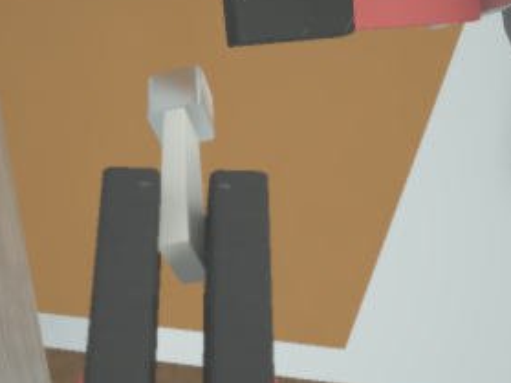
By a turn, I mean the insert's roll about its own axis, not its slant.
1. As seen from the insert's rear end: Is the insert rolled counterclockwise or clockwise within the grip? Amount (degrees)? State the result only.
Counterclockwise, 18°

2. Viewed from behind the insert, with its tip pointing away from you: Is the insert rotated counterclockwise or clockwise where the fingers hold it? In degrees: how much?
Counterclockwise, 18°
